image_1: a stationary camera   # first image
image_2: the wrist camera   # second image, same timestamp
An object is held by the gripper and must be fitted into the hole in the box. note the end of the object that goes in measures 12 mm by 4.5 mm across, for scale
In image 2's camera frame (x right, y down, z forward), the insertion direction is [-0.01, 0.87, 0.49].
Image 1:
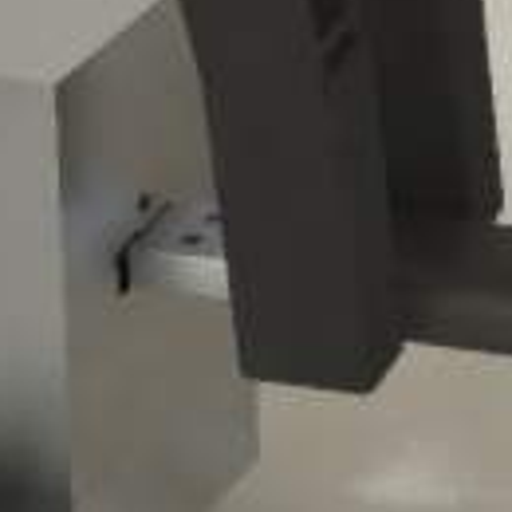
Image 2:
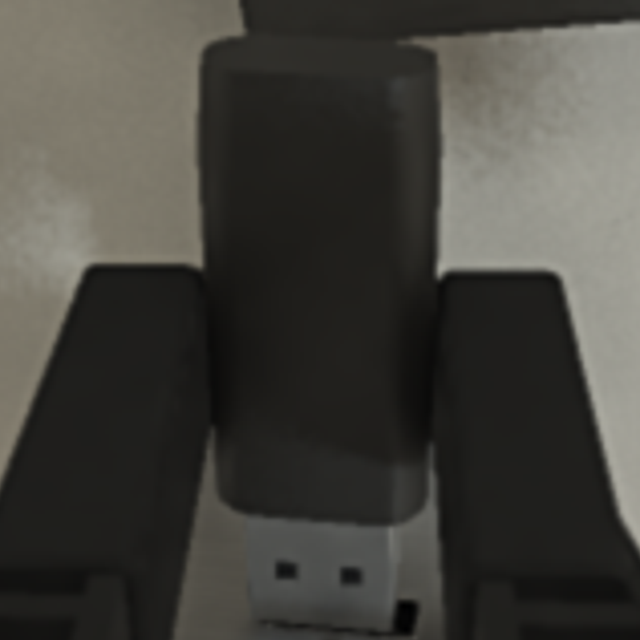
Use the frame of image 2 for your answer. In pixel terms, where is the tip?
(323, 610)
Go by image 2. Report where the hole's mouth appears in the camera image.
(342, 612)
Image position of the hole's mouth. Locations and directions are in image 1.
(144, 251)
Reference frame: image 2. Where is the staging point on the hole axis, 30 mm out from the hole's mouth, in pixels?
(344, 290)
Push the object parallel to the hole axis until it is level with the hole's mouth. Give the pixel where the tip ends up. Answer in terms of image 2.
(323, 612)
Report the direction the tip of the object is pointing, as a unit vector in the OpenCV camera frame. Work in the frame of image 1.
[-0.95, -0.09, 0.31]
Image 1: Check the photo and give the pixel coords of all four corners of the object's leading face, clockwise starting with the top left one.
(125, 247), (177, 197), (180, 238), (128, 288)
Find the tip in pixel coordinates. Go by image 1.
(153, 242)
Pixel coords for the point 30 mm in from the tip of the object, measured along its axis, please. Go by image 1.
(428, 279)
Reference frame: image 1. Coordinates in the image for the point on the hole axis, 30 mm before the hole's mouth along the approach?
(421, 294)
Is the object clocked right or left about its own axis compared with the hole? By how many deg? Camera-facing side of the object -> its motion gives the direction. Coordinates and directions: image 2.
right, 1°
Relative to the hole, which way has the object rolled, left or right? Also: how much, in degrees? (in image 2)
right, 1°
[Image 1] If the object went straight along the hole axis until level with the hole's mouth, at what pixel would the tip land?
(151, 242)
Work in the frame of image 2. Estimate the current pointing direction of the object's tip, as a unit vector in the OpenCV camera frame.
[-0.01, 0.86, 0.51]
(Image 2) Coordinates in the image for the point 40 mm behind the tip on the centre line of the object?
(319, 164)
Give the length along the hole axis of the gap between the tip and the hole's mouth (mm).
0.2 mm
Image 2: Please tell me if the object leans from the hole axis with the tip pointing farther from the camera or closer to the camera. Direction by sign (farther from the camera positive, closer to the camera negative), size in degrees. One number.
1
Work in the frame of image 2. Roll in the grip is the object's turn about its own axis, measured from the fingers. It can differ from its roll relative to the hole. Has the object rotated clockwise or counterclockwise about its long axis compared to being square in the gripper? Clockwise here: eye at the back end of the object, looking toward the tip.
clockwise
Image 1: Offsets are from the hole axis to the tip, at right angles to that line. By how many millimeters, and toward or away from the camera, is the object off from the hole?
1.3 mm away from the camera.
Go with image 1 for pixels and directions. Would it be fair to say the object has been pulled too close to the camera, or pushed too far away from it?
pushed
